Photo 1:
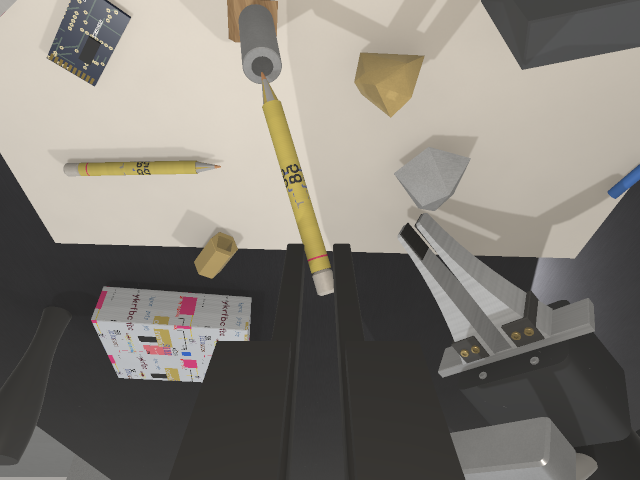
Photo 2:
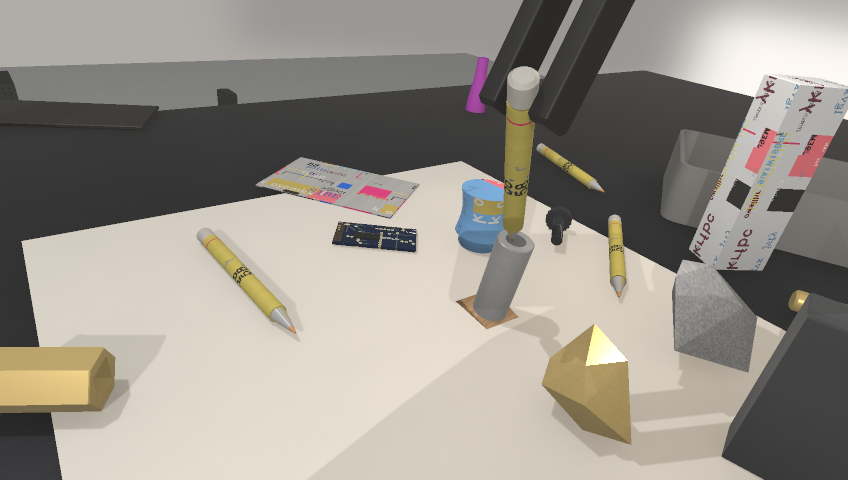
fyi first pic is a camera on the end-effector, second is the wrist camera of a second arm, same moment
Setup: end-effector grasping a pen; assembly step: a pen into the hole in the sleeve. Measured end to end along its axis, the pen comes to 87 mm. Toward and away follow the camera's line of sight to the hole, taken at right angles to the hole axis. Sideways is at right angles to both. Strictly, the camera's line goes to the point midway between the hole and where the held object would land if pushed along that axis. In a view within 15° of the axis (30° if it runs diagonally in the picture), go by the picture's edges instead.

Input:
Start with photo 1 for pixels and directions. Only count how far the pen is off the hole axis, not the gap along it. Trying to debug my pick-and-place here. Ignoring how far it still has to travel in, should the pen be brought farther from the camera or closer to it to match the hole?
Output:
Closer
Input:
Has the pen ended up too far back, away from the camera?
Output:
Yes
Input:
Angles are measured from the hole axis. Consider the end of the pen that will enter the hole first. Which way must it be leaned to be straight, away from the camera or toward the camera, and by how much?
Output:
Away from the camera, 32°
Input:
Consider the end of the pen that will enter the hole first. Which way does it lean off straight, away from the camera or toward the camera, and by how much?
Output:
Toward the camera, 32°
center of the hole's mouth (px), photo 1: (262, 66)
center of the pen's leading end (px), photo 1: (261, 72)
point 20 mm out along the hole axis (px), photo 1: (266, 96)
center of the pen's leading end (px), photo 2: (512, 240)
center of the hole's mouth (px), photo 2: (516, 240)
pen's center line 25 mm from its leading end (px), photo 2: (514, 208)
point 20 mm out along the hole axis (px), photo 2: (532, 196)
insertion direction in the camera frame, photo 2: [-0.19, 0.78, 0.59]
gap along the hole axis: 0 mm
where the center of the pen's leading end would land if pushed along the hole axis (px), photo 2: (511, 241)
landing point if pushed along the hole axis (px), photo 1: (261, 72)
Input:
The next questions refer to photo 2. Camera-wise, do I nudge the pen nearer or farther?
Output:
farther
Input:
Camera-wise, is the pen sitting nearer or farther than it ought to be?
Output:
nearer
